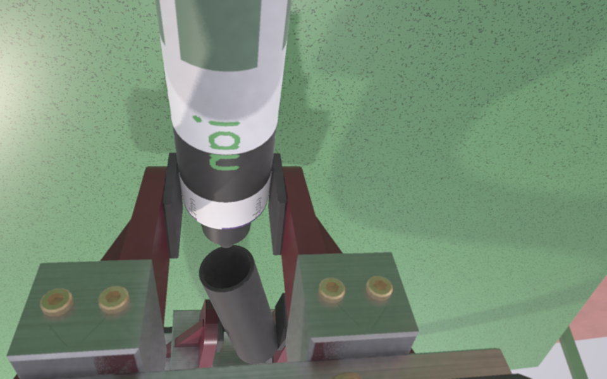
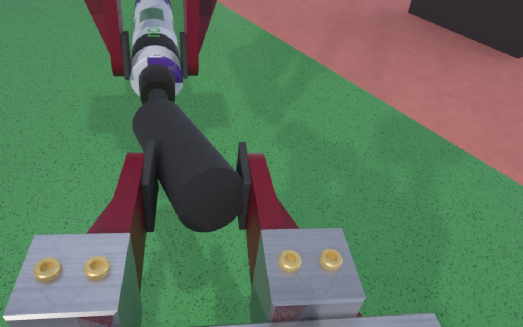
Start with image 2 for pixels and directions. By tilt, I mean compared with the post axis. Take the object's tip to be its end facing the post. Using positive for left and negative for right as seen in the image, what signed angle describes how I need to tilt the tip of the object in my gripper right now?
-13°
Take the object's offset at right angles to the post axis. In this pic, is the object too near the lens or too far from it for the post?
Too near
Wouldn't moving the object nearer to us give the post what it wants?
No
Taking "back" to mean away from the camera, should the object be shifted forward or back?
back
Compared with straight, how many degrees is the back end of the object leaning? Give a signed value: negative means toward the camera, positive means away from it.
-9°
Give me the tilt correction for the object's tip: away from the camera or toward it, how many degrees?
Toward the camera, 9°
